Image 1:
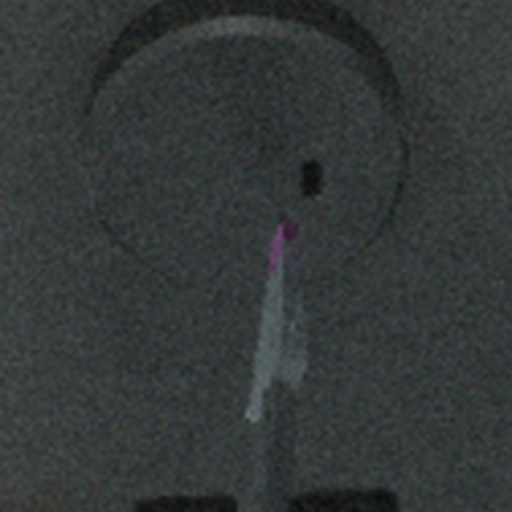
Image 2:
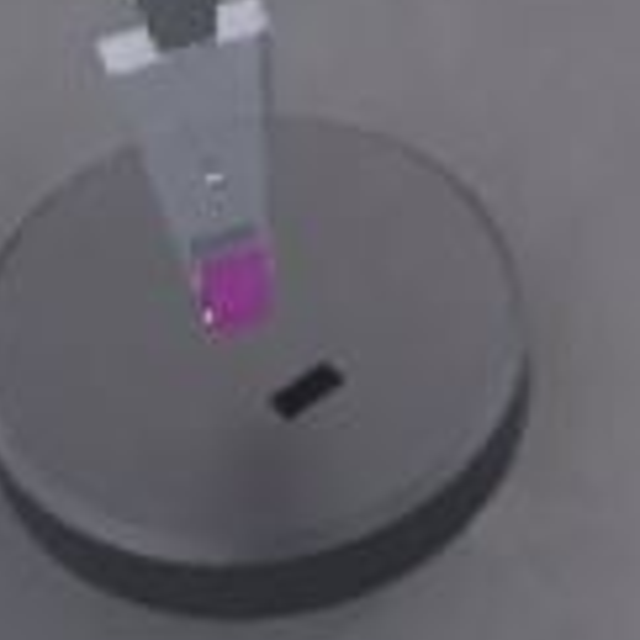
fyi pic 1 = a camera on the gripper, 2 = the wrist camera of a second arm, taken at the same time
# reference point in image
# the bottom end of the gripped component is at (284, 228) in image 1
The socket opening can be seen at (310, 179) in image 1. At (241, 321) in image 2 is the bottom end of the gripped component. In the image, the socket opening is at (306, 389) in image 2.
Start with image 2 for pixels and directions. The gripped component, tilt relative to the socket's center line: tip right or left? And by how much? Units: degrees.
right, 0.9°

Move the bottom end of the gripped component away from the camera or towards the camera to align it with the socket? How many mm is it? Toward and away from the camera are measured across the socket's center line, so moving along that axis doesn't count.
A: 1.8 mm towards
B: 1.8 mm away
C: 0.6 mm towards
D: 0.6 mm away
A

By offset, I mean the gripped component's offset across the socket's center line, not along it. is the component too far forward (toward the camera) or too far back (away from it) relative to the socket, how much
too far back, 1.8 mm

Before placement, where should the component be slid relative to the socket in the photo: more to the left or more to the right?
It should be slid more to the right.

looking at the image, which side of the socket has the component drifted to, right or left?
left

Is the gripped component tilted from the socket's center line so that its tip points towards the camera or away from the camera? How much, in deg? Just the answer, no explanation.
towards, 4.1°

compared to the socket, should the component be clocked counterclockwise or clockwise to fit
counterclockwise

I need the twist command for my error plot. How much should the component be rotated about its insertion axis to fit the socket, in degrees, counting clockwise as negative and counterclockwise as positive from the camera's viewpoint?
21.3°
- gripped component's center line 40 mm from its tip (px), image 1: (272, 502)
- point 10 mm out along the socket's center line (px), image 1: (315, 237)
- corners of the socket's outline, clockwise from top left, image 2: (266, 399), (324, 358), (346, 379), (288, 421)
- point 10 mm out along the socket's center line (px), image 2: (291, 295)
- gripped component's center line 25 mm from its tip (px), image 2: (185, 43)
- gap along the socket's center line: 5.9 mm
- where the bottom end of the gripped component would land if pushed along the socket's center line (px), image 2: (251, 376)
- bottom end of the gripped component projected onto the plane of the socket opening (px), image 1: (282, 194)
